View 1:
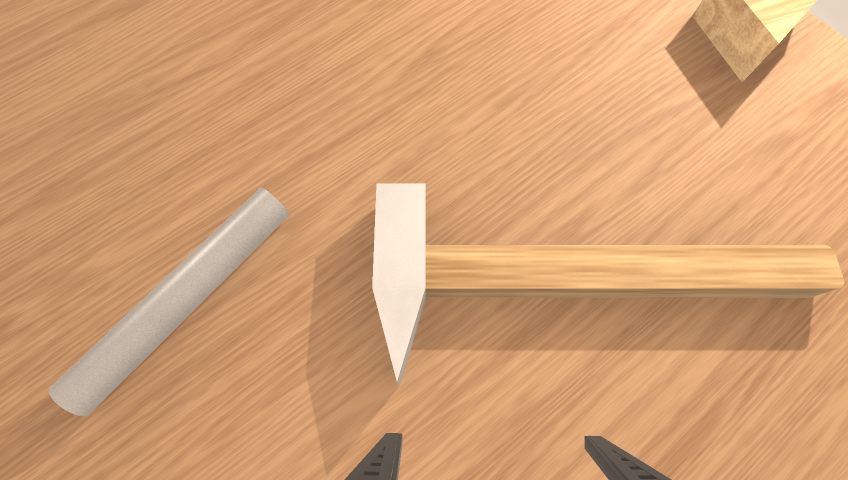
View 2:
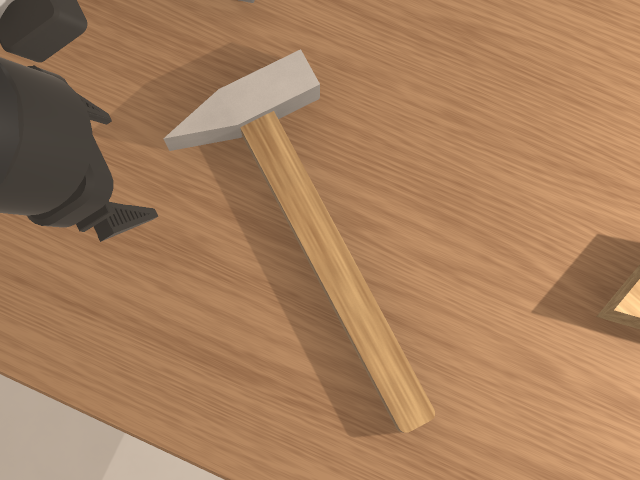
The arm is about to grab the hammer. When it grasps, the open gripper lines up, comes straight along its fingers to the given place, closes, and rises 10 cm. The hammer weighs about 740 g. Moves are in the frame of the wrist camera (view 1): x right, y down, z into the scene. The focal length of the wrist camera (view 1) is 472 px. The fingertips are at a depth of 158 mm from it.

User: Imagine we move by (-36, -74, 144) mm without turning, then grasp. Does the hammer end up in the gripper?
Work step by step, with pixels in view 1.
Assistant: Open fingertips: (356, 229) and (451, 230)
Their height above the table: 9 mm
Way in: clear.
The fingers overlap it by 24 mm from their tips.
Width at the pads: 29 mm
Once gripped, the pads press on it head-on.
Weight: about 740 g
Center of mass: (427, 264)
The pads can hold that.
Answer: Yes.
